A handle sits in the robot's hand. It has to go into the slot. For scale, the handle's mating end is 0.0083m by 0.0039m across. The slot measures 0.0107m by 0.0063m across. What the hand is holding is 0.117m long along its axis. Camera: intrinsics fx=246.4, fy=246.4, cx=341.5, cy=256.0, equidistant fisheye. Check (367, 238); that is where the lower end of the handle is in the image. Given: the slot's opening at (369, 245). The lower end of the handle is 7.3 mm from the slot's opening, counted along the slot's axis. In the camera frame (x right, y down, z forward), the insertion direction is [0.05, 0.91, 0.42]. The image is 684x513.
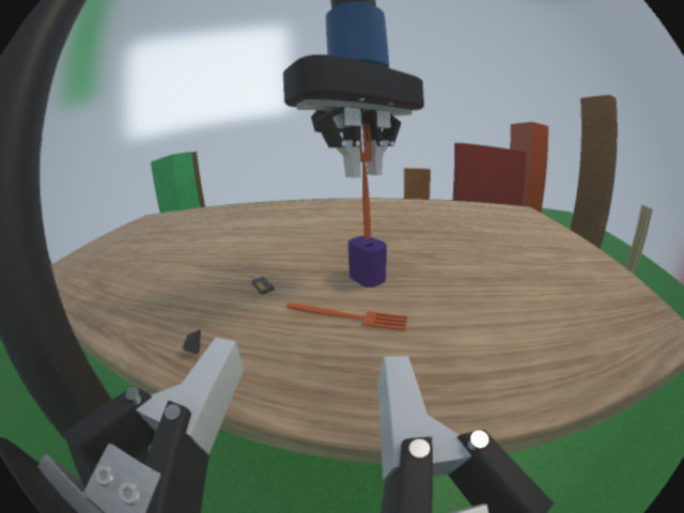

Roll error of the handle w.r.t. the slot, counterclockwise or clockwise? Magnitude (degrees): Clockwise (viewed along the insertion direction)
Can't tell exactly from this view: probably between 51° clockwise and 13° counterclockwise. A closer look or another angle would help.

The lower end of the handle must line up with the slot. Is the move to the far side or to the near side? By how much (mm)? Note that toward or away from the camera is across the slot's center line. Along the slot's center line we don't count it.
Unclear from this view: probably between 11.0 mm to the near side and 2.0 mm to the far side. A closer look or another angle would help.

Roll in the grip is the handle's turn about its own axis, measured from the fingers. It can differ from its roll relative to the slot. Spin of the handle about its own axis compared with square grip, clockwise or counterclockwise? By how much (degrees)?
Unclear from this view: probably between 57° clockwise and 6° counterclockwise. I'd look again from closer, or from another side.

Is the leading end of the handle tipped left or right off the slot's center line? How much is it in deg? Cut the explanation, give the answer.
Right, 1°

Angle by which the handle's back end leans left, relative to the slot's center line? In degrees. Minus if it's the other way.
1

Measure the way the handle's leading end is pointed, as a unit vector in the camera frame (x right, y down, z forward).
[0.08, 0.90, 0.42]

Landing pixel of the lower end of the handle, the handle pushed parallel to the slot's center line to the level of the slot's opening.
(367, 244)
